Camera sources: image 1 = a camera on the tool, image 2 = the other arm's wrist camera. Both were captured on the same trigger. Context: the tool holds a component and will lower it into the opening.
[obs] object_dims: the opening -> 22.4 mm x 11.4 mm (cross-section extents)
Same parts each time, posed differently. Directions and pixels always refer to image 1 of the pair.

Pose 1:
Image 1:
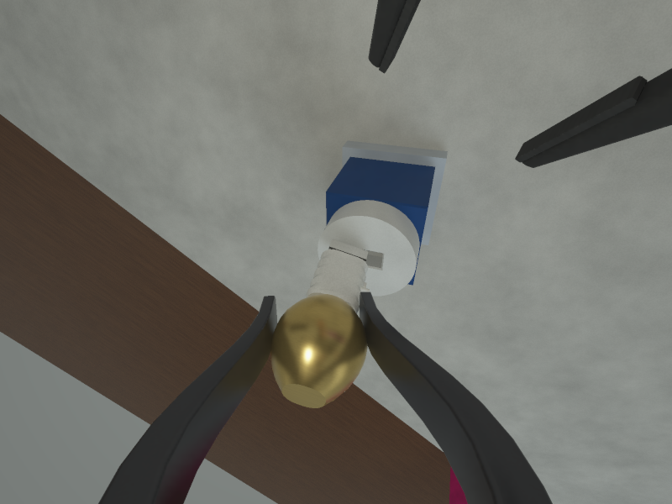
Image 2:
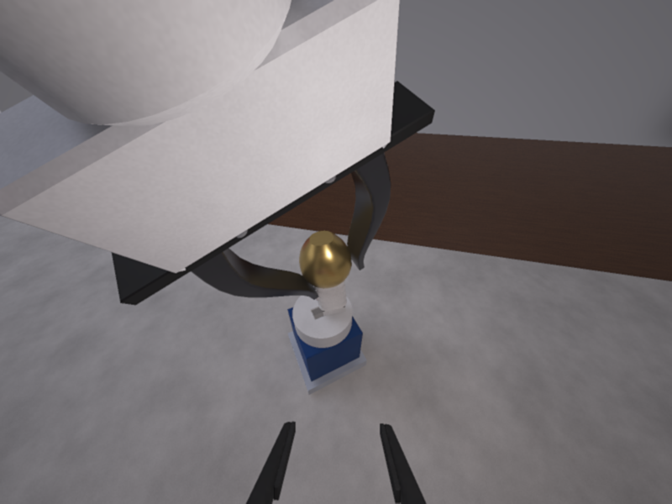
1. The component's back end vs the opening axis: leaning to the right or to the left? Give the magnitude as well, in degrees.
right, 5°
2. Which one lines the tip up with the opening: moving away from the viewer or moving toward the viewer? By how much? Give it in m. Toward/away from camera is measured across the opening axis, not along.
away, 0.0022 m
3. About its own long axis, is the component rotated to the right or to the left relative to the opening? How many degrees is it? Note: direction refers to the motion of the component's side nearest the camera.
right, 16°
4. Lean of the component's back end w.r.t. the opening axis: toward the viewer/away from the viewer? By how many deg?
away, 2°
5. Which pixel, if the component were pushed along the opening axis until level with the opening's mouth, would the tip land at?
(348, 249)

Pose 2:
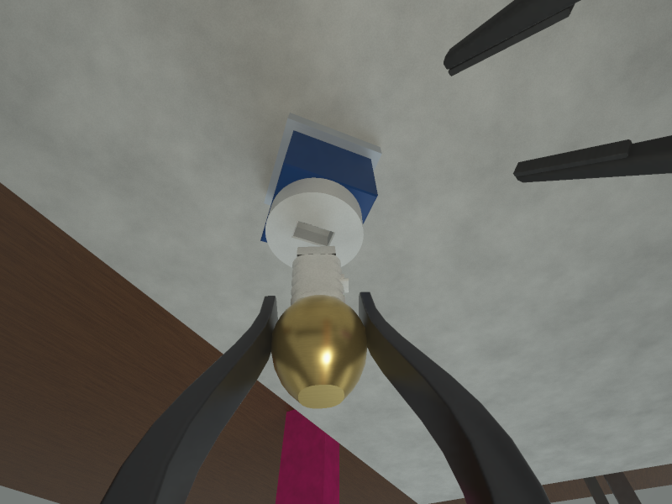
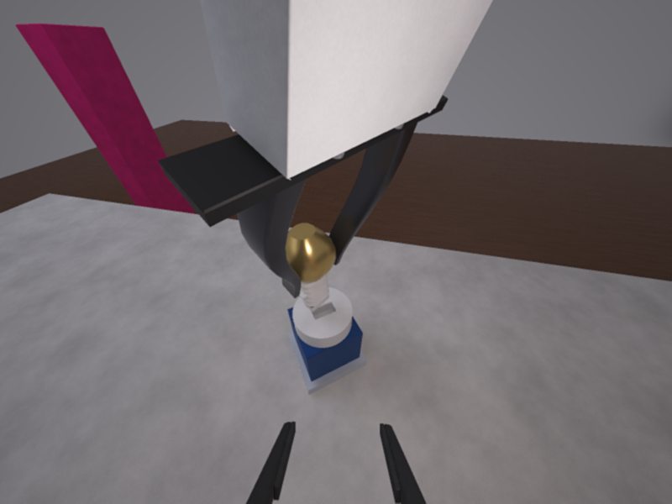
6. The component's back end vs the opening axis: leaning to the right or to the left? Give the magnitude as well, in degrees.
right, 4°
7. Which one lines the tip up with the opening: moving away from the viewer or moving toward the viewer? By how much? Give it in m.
toward, 0.0053 m
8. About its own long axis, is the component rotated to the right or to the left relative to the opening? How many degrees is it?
left, 20°
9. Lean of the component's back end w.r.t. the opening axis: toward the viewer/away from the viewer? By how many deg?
0°
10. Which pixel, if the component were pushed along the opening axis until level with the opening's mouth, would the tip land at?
(317, 242)

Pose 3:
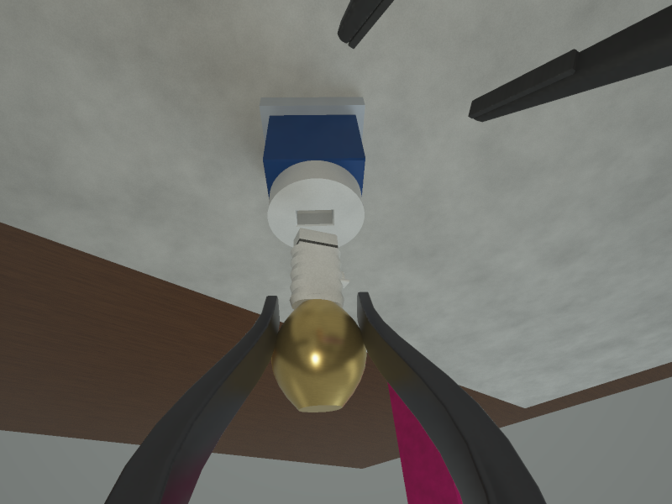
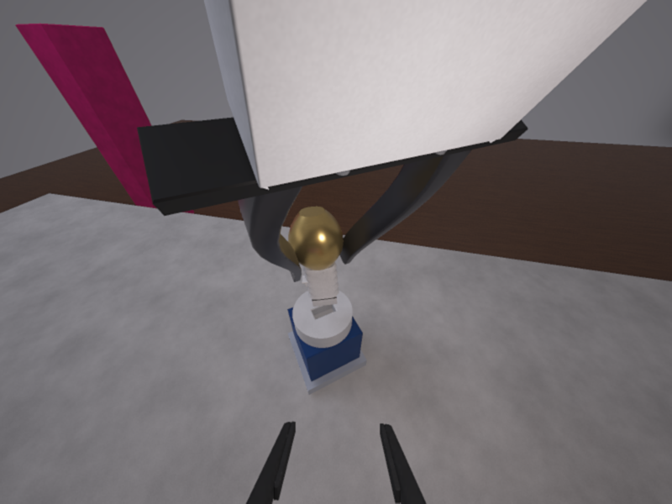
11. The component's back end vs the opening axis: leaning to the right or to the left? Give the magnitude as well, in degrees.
0°
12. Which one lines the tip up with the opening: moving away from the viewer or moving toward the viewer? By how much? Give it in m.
away, 0.0052 m
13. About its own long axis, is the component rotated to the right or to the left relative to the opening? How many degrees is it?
right, 21°
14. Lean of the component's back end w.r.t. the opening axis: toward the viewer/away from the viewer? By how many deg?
away, 10°
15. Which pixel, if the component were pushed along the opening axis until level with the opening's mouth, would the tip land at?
(314, 211)
